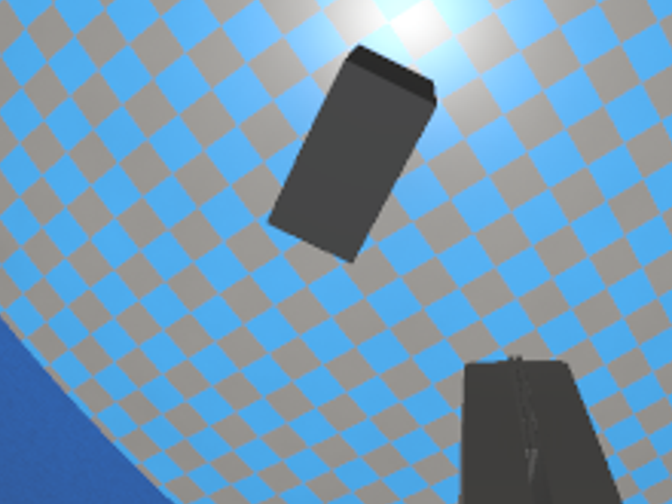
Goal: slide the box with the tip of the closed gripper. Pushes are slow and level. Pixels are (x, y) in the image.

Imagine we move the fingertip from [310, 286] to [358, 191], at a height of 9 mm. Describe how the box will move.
It slides, and turns counterclockwise by about 10° (seen from above).
